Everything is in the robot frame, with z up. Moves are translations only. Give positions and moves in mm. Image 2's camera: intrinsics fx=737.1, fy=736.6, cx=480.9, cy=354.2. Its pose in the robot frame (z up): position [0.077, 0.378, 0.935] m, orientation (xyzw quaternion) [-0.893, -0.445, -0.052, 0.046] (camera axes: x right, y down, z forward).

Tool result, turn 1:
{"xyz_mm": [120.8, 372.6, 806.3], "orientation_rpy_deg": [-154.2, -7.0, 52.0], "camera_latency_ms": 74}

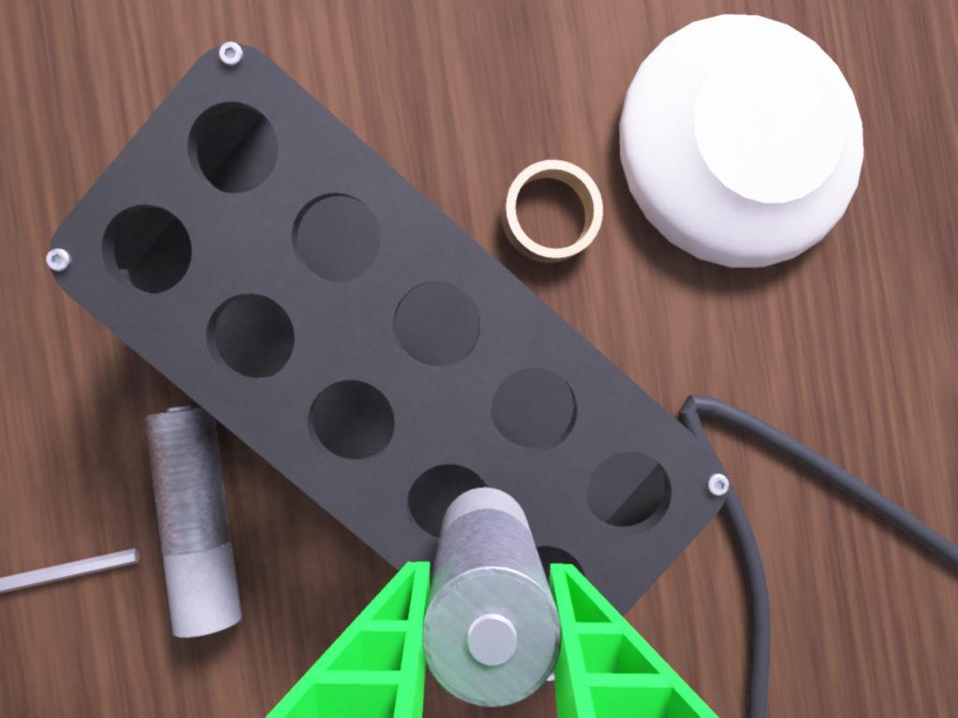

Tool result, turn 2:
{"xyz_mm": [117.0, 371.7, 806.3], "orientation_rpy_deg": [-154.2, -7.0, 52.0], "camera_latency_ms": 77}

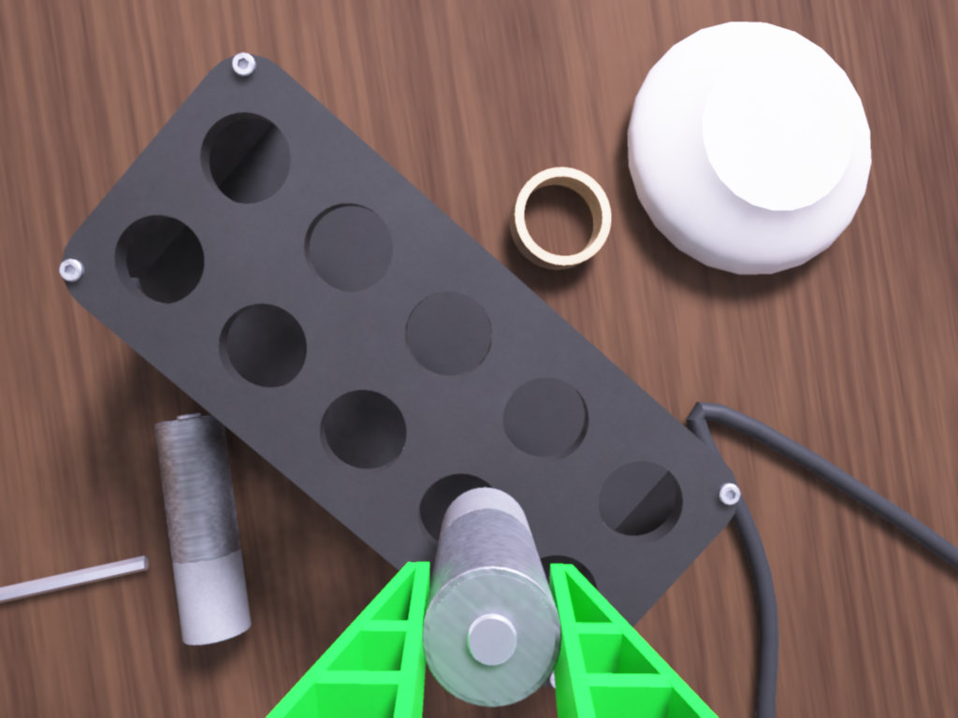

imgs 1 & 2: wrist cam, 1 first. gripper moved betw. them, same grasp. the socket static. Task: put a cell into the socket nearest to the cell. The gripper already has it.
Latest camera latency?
77 ms
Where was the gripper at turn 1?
[120.8, 372.6, 806.3]
